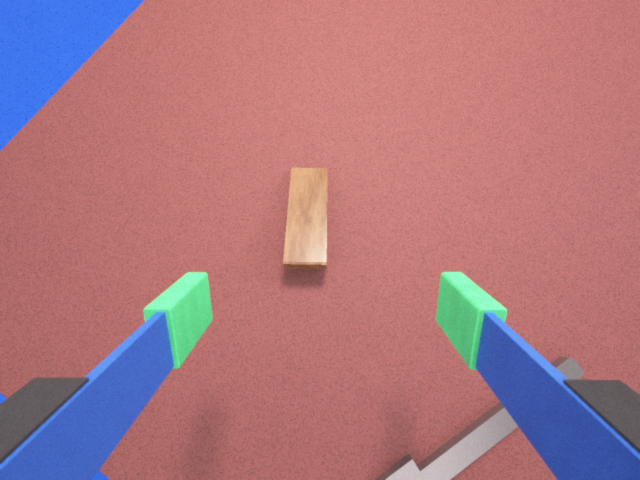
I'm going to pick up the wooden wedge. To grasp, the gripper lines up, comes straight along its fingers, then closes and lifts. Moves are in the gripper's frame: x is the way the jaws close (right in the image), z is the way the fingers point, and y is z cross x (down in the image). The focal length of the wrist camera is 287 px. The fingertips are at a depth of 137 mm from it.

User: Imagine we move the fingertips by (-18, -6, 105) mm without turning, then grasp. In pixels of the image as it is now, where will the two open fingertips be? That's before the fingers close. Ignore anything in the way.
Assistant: (235, 232) and (367, 232)

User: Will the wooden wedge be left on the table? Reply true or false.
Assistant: false

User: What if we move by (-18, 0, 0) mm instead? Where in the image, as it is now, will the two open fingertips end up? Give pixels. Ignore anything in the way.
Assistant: (174, 296) and (400, 297)

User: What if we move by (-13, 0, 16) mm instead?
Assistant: (197, 283) and (401, 283)

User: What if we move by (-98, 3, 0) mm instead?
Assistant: (9, 303) and (231, 303)

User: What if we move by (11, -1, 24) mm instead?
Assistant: (246, 276) and (441, 276)
